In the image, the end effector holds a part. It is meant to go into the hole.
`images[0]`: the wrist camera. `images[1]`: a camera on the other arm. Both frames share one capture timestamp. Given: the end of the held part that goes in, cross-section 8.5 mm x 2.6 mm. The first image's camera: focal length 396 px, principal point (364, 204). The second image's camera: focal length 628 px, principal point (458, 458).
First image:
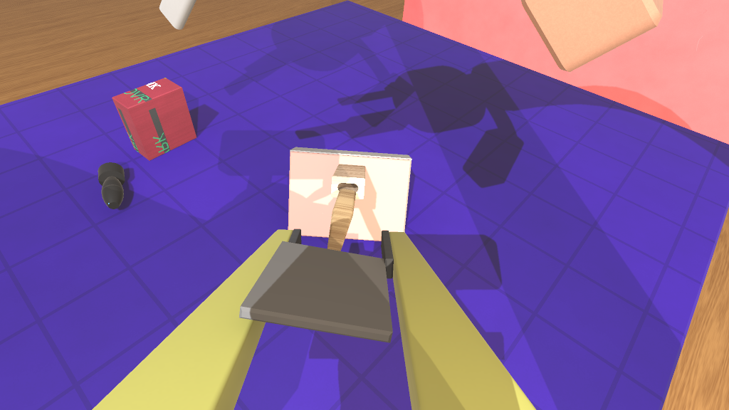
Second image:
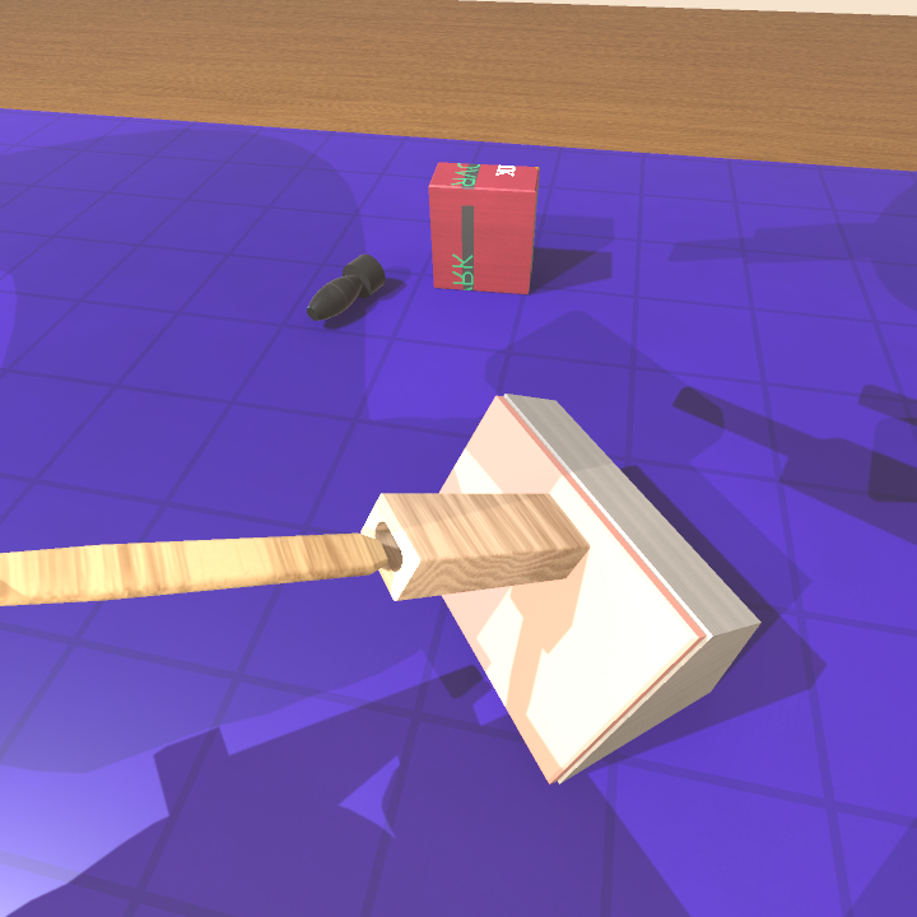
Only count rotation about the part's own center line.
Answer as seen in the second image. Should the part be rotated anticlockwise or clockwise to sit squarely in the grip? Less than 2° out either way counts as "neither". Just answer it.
Anticlockwise
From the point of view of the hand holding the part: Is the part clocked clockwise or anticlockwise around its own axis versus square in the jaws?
Clockwise
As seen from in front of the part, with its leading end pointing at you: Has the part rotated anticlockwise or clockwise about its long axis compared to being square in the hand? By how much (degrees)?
9° anticlockwise
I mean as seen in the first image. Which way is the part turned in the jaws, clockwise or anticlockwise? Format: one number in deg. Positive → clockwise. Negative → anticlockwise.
9
